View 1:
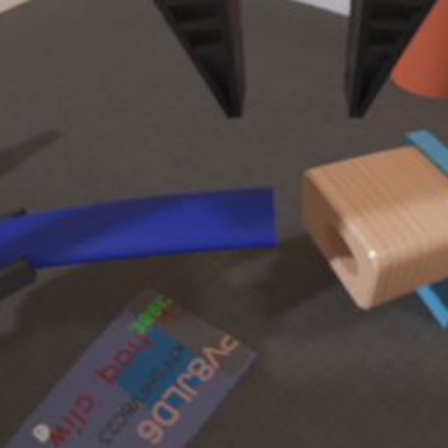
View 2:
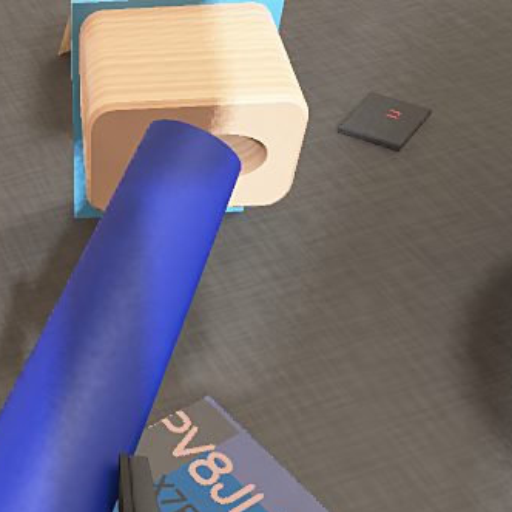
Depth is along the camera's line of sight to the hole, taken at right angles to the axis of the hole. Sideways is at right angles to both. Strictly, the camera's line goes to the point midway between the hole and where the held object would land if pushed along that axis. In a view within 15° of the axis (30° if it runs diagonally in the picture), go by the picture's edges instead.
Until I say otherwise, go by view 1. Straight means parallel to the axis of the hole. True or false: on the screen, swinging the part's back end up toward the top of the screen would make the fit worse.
True
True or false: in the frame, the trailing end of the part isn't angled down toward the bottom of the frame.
True
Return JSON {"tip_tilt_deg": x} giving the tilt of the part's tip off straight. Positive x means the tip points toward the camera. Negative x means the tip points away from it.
{"tip_tilt_deg": 14}
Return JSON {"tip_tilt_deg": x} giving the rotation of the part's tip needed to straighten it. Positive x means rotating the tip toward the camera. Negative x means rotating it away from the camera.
{"tip_tilt_deg": -14}
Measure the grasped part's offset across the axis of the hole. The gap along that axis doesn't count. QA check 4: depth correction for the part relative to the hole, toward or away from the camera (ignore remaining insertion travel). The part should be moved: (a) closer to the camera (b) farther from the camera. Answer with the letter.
b
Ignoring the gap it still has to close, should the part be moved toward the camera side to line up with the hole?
No
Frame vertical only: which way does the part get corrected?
Toward the bottom
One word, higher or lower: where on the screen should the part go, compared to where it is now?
lower
